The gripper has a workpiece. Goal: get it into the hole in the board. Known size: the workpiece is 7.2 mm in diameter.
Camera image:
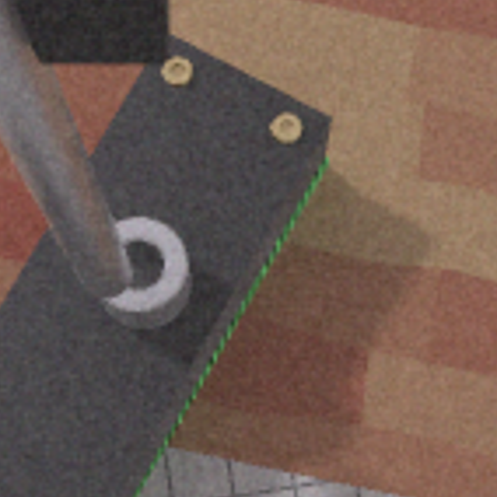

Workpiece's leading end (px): (106, 273)
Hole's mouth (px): (138, 263)
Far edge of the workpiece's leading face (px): (98, 249)
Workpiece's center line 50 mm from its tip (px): (43, 141)
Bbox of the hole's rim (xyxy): [113, 239, 163, 288]
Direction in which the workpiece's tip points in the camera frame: [0.02, 0.18, 0.98]
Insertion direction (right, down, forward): [0.00, 0.18, 0.98]
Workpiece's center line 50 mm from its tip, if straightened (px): (53, 142)
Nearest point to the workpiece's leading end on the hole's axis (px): (132, 241)
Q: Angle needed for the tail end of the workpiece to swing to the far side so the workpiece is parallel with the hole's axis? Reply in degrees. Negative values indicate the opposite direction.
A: -1
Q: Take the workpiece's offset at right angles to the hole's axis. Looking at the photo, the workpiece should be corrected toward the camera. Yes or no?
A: No
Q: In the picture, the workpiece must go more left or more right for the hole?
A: More right
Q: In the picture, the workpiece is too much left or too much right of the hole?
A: Too much left
